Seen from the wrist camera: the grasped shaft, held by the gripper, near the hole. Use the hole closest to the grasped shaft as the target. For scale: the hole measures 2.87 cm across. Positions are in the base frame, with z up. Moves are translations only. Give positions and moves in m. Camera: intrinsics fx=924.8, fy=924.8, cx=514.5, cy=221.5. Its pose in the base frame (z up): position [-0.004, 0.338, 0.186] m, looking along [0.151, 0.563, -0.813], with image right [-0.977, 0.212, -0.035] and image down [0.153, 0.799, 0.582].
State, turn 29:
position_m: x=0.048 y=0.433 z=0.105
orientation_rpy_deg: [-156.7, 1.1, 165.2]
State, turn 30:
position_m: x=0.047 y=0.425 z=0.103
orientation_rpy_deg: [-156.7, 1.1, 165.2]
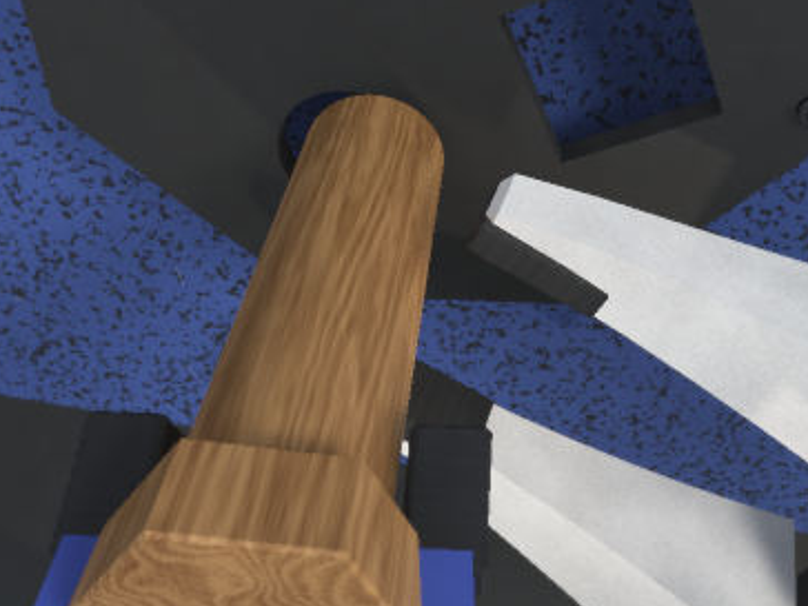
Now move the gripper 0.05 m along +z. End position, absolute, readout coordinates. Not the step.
x=0.047 y=0.425 z=0.153
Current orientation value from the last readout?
[-156.7, 1.1, 165.2]
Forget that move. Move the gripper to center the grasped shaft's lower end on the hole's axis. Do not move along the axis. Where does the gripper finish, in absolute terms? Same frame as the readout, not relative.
x=0.053 y=0.425 z=0.103
